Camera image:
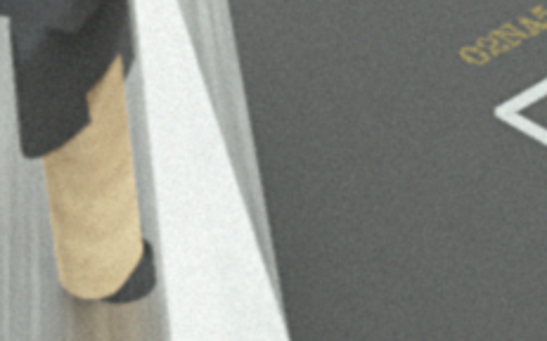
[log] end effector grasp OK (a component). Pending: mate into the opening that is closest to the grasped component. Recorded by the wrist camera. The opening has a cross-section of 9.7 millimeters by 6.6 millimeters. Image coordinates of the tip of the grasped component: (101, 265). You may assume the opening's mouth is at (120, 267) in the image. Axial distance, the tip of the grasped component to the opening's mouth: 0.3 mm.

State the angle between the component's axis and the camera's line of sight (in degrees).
48°

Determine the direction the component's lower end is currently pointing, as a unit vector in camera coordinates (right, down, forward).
[0.12, 0.83, 0.55]

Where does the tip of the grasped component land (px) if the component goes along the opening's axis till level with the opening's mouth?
(101, 268)

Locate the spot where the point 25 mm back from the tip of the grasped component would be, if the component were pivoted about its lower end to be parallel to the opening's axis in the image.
(80, 36)

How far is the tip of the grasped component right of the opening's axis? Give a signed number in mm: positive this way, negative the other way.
-2

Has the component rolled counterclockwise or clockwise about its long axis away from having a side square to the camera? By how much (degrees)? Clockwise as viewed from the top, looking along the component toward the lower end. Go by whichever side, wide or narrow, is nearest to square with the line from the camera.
clockwise, 33°

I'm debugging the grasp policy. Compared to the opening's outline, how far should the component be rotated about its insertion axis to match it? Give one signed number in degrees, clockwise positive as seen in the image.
-30°

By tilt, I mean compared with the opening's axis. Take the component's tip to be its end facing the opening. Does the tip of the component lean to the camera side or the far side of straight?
It leans to the far side, by 2°.

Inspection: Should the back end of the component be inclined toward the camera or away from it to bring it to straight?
The back end should be inclined 2° away from the camera.

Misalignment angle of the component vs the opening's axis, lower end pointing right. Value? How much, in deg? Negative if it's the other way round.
+1

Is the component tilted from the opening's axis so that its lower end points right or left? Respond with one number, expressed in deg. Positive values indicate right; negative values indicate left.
+1
